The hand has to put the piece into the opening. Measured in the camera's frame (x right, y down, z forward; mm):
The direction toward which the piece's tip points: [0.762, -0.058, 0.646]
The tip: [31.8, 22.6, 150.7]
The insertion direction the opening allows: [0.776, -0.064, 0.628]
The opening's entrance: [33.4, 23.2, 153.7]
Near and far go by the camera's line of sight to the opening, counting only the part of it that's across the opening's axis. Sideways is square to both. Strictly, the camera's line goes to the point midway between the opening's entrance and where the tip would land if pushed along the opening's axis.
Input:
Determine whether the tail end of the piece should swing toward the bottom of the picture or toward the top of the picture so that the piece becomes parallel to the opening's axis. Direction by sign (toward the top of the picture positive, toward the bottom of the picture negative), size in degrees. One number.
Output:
0.0
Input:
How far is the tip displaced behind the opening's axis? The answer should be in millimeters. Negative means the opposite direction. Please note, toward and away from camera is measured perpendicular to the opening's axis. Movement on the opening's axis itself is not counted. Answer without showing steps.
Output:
-1.5
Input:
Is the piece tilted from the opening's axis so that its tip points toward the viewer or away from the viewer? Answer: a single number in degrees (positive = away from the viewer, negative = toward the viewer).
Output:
1.4
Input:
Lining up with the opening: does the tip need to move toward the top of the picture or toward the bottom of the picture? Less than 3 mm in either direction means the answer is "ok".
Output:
ok
